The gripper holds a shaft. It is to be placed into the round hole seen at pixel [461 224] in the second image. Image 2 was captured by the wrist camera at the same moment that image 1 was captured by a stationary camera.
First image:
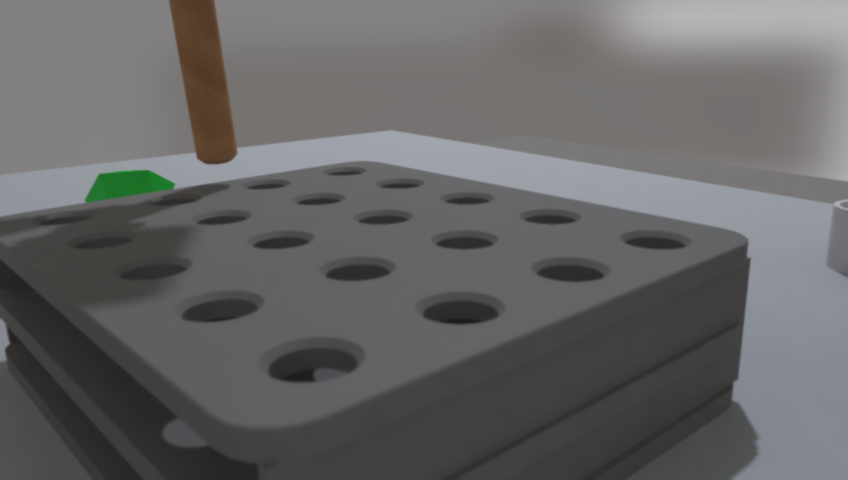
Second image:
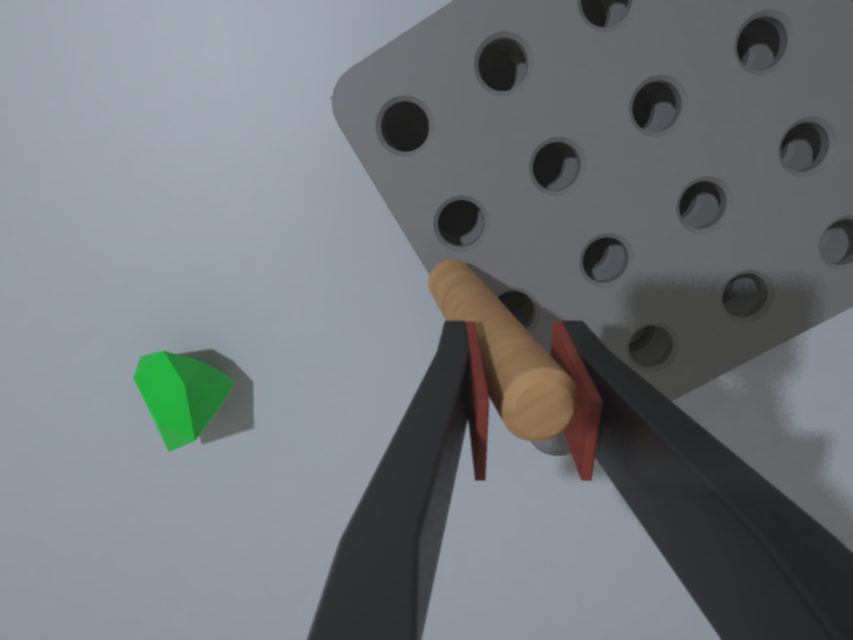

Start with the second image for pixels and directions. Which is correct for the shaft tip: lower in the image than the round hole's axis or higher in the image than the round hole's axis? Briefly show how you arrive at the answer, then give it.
Tip at [450, 280], round hole at [461, 224]
Gap along the axis ≈ 10.3 mm
Pushed straight in, it lands at [448, 274]
Its miss has a component of 50.7 px down in the image
Scale that way ≈ 2.73 px/mm
Offset = 50.7 / 2.73 = 18.6 mm
Answer: lower
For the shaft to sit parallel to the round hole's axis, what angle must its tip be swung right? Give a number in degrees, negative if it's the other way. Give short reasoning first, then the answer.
Tip at [450, 280]
50 mm back along its center line: [483, 326]
If it were straight, that would be at [457, 318]
The difference has a component of 25.9 px right
At about 3.66 px/mm, that's 25.9 / 3.66 = 7.1 mm
Its tail end leans asin(7.1 / 50) = 8° that way, so its tip points left
Answer: 8
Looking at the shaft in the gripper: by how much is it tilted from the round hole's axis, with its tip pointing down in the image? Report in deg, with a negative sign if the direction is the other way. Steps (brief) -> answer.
Tip at [450, 280]
50 mm back along its center line: [483, 326]
If it were straight, that would be at [457, 318]
The difference has a component of 8.6 px down in the image
At about 3.52 px/mm, that's 8.6 / 3.52 = 2.4 mm
Its tail end leans asin(2.4 / 50) = 3° that way, so its tip points up in the image
Answer: -3
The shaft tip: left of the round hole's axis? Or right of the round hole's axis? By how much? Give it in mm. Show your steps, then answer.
Tip at [450, 280], round hole at [461, 224]
Gap along the axis ≈ 10.3 mm
Pushed straight in, it lands at [448, 274]
Its miss has a component of 11.9 px left
Scale that way ≈ 2.75 px/mm
Offset = 11.9 / 2.75 = 4.3 mm
Answer: left, 4.3 mm
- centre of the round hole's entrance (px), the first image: [266, 184]
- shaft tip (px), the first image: [218, 159]
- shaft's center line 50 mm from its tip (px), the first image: [197, 34]
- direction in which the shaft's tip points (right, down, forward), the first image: [0.04, 0.91, 0.41]
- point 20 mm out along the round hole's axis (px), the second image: [465, 231]
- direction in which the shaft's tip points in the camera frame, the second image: [-0.15, -0.31, 0.94]
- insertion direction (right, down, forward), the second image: [0.00, -0.27, 0.96]
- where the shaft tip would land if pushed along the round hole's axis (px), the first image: [220, 184]
